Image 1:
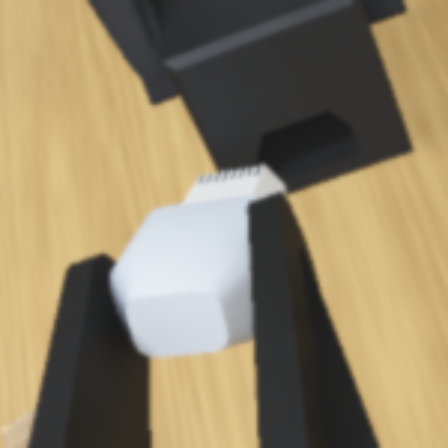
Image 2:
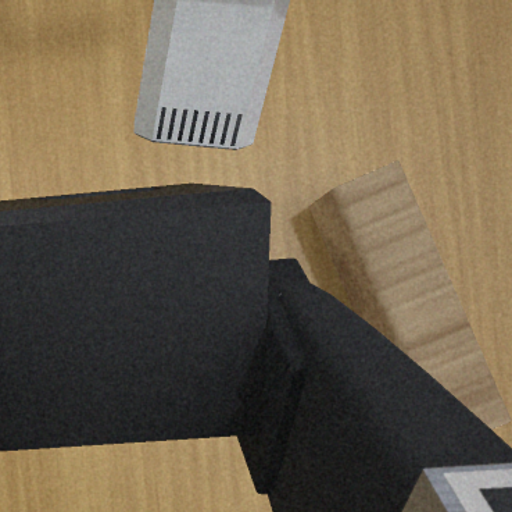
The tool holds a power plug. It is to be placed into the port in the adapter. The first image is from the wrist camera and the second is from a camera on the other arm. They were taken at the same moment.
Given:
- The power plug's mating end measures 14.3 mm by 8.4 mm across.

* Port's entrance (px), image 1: (305,146)
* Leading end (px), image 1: (238,196)
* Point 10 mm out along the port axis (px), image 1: (313,182)
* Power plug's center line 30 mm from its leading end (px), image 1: (193,289)
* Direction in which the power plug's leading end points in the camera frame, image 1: [0.27, -0.47, 0.84]
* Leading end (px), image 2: (191,138)
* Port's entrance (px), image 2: (100,193)
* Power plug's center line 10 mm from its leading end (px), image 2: (211,47)
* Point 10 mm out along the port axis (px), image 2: (97,107)
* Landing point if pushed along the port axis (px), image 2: (191,185)
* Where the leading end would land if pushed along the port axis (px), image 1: (236,176)
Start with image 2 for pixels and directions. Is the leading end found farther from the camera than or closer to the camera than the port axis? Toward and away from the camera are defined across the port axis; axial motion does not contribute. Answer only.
Farther
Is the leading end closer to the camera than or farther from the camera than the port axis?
Farther
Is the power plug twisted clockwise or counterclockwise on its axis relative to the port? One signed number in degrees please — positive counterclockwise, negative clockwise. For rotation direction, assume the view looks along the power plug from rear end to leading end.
-8
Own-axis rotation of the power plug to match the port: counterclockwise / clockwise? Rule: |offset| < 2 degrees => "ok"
Counterclockwise
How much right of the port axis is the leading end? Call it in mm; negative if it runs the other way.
11.1
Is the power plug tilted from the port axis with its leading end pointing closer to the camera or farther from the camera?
Farther
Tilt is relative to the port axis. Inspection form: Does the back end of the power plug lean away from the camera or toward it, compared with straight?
The back end leans 14° toward the camera.
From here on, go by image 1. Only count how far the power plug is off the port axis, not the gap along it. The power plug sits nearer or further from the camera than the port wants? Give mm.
Further, 3.4 mm.
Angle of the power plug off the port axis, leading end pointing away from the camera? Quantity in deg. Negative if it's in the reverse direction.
13
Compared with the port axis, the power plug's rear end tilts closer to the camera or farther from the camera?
Closer
